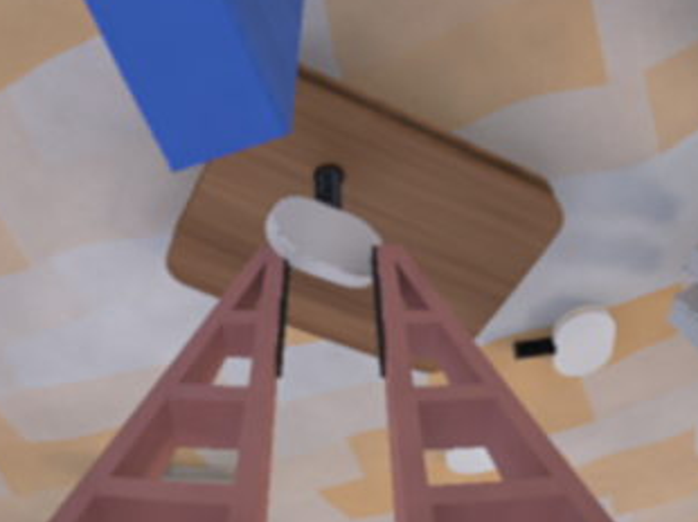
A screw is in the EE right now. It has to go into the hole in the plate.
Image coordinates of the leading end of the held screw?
(327, 178)
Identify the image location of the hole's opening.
(329, 176)
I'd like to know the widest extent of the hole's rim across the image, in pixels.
31
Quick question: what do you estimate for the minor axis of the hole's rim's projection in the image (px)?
26
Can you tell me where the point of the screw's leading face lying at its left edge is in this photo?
(314, 178)
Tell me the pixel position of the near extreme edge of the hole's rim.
(329, 163)
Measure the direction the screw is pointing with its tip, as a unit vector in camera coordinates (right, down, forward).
[0.00, -0.53, 0.85]
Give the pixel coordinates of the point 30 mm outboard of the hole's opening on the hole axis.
(328, 258)
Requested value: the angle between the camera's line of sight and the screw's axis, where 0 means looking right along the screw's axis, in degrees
38
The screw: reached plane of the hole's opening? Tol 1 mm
yes
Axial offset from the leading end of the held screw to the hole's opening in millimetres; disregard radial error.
0.4 mm
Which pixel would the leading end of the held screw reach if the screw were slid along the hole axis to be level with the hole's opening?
(327, 177)
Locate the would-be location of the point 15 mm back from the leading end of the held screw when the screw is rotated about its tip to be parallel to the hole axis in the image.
(327, 216)
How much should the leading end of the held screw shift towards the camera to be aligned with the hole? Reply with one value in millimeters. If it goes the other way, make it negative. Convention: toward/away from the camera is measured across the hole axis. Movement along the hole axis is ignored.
+0.1
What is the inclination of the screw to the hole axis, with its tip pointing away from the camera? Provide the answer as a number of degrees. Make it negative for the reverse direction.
-7
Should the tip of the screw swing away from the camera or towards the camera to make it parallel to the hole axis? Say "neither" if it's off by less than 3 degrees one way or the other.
away
